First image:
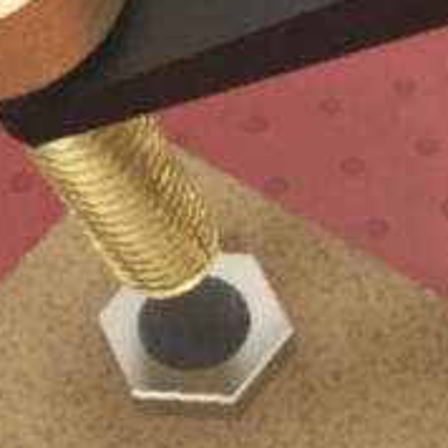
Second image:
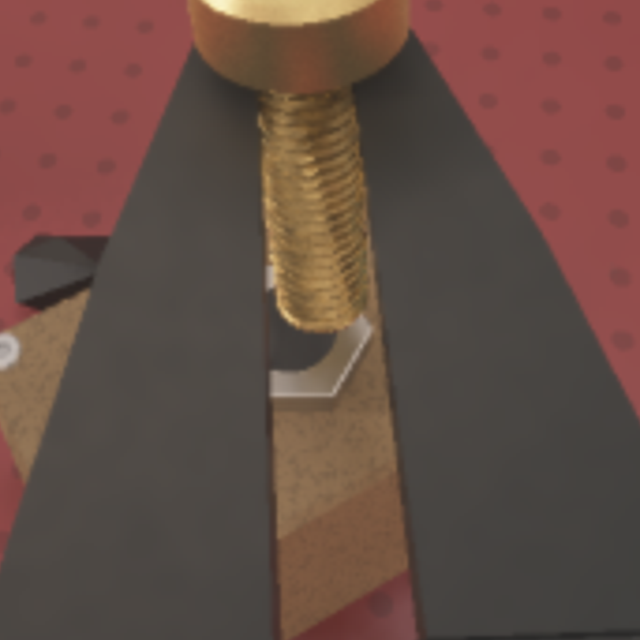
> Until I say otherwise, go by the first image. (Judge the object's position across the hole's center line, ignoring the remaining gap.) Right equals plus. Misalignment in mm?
-1 mm
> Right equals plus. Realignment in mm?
1 mm
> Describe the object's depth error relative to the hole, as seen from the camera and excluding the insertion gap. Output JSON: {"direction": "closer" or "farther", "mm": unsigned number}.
{"direction": "farther", "mm": 6}
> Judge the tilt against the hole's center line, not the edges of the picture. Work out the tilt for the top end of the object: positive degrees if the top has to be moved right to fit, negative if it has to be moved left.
+10°
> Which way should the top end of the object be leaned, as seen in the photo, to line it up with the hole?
Right
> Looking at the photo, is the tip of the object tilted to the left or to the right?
To the right.
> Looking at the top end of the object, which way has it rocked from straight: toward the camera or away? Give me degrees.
Toward the camera, 3°
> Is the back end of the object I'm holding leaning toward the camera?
Yes.
